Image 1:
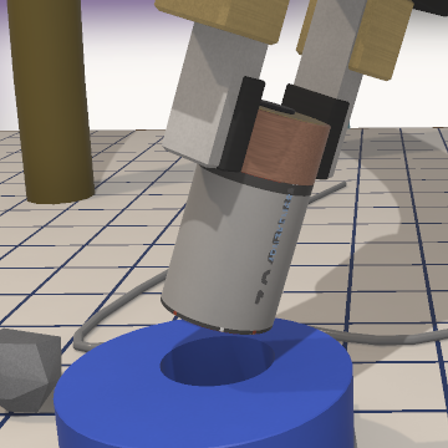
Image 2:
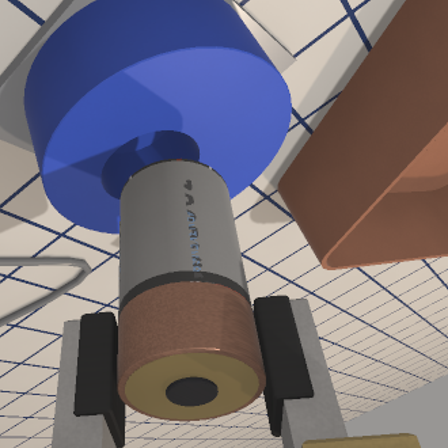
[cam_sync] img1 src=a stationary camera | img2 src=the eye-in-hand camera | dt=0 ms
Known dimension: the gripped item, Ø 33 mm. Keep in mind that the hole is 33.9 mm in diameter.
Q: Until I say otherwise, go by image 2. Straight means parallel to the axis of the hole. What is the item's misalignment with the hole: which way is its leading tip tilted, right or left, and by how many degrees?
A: Right, 13 degrees

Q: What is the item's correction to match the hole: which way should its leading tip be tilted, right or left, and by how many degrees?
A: Left, 13 degrees

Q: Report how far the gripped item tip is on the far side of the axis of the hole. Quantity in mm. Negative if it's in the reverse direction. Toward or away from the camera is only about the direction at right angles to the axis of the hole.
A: -2.6

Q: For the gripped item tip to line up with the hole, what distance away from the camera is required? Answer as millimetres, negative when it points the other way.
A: 2.6

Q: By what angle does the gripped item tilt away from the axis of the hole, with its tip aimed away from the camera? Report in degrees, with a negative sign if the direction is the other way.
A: 14
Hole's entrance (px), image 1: [218, 359]
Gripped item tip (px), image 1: [217, 312]
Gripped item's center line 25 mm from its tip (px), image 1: [240, 230]
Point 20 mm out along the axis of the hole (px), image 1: [214, 296]
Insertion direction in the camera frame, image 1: [0.01, 0.97, 0.26]
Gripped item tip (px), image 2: [174, 199]
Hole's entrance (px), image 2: [151, 168]
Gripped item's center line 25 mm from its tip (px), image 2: [180, 263]
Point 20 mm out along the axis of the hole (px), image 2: [171, 216]
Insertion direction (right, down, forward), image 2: [-0.29, -0.75, 0.59]
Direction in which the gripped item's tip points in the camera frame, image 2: [-0.02, -0.68, 0.74]
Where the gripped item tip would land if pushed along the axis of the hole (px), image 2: [157, 160]
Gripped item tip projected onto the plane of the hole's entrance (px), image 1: [220, 364]

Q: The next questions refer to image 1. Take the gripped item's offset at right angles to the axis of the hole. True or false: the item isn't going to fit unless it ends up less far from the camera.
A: False

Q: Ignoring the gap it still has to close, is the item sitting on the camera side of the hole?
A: Yes
